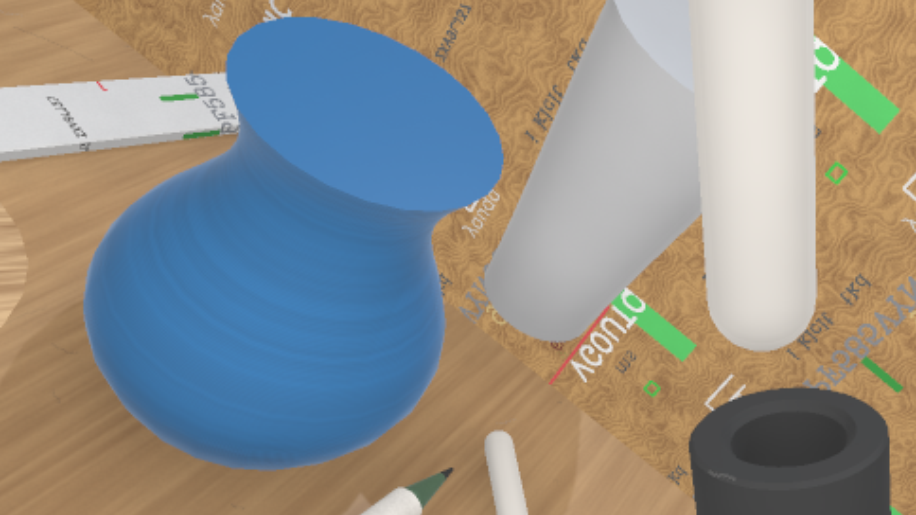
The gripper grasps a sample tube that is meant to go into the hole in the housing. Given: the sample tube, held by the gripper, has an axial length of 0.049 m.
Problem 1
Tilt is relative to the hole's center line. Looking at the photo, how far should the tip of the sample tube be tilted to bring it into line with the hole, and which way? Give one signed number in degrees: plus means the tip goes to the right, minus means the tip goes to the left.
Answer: 2°

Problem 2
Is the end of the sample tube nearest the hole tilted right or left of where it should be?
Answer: left

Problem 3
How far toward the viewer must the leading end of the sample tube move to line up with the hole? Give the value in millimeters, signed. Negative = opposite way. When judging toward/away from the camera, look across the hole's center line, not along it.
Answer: -1.6

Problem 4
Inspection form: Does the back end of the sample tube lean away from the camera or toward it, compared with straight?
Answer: The back end leans 3° toward the camera.

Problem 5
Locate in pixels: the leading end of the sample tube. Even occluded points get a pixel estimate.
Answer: (763, 344)

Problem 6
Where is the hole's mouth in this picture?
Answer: (788, 431)

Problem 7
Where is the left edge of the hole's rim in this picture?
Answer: (729, 435)

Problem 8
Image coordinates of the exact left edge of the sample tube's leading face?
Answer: (739, 345)

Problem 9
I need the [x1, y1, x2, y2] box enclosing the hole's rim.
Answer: [729, 403, 847, 461]

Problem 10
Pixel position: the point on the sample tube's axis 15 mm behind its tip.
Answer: (756, 161)

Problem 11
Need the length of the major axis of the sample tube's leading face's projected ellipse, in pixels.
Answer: 49

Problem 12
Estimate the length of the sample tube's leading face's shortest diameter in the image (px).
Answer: 23

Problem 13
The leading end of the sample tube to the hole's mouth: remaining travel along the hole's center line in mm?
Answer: 8.9 mm

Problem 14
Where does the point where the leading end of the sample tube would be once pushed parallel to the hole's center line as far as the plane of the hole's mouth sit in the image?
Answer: (771, 441)

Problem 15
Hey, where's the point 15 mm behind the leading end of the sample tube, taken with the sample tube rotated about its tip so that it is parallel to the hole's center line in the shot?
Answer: (748, 158)
